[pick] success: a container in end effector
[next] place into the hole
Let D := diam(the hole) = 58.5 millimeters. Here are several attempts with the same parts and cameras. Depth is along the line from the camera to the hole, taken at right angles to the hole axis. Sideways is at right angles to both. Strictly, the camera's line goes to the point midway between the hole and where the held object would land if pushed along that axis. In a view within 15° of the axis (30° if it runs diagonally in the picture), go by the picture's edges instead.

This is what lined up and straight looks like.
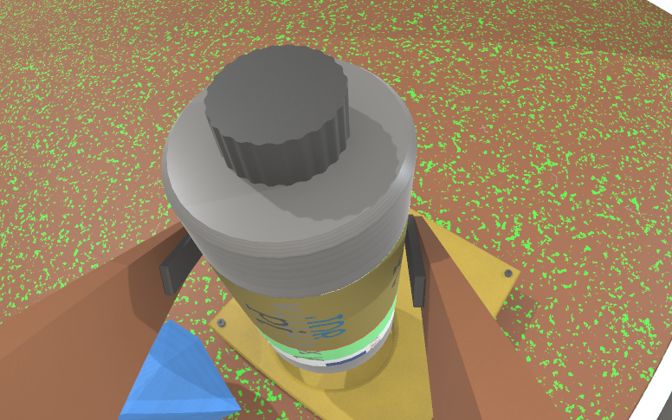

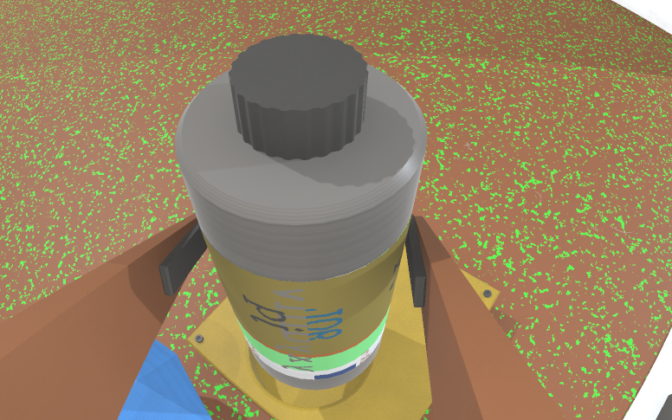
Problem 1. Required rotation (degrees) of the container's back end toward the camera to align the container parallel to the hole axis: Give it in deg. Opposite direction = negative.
4
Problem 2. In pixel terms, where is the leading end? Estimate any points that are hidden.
(314, 327)
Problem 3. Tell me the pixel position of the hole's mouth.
(308, 346)
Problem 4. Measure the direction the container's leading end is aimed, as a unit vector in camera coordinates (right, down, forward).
[-0.09, 0.71, 0.70]

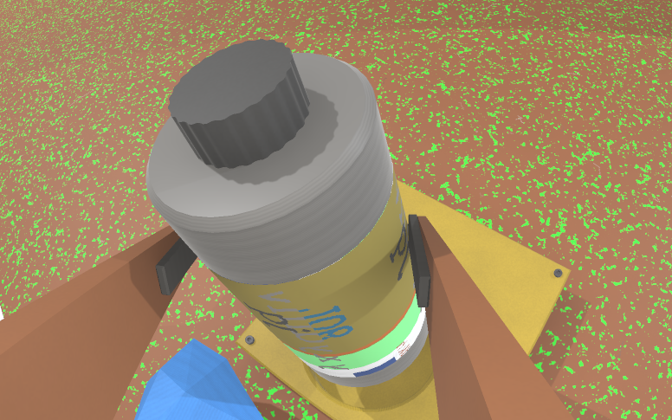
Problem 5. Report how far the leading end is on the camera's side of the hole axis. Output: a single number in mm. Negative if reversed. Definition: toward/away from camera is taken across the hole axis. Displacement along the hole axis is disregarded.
-4.5
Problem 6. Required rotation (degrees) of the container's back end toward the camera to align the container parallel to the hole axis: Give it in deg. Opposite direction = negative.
7
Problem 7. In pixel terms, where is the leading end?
(362, 323)
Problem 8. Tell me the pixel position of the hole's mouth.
(371, 341)
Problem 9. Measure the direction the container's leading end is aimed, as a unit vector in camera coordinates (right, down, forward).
[0.19, 0.68, 0.71]
